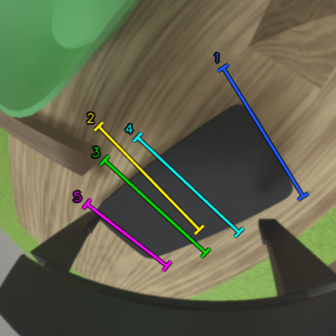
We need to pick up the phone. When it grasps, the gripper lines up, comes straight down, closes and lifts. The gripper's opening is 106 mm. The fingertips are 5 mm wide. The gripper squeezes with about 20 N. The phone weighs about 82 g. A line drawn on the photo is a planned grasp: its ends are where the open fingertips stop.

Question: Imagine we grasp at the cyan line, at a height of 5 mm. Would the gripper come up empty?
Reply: No
